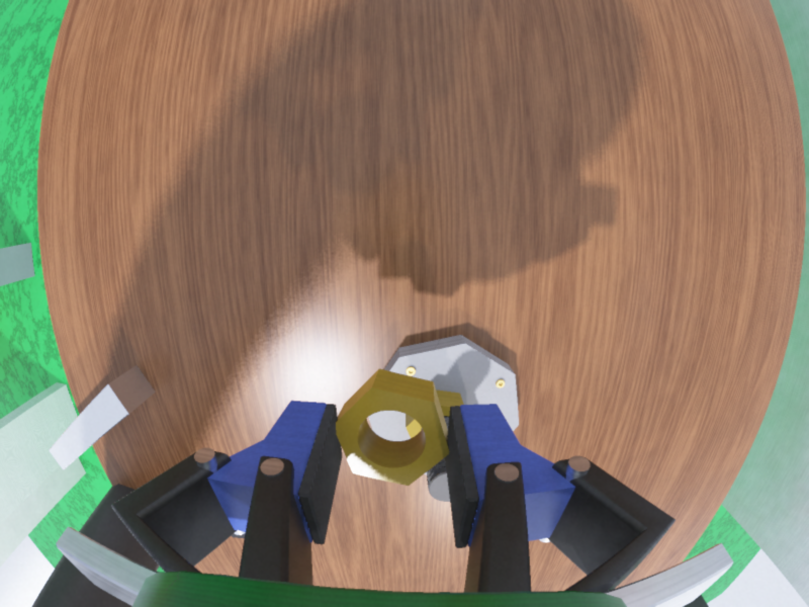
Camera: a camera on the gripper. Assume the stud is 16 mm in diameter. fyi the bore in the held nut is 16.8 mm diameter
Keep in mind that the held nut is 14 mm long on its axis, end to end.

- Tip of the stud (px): (451, 487)
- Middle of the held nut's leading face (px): (395, 415)
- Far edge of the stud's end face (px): (451, 501)
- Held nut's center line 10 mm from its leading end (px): (392, 433)
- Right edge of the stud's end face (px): (472, 484)
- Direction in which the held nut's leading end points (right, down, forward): [0.06, -0.15, 0.99]
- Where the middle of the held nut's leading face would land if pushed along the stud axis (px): (395, 410)
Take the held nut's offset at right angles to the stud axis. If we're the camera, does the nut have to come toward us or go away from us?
away from us
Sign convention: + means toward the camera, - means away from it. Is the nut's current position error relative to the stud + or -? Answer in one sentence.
The error is +.
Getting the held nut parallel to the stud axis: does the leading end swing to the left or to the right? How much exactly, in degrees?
4° left
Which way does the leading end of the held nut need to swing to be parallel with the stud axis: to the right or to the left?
Left
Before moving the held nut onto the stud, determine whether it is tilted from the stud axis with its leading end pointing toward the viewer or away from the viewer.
Away
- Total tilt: 7°
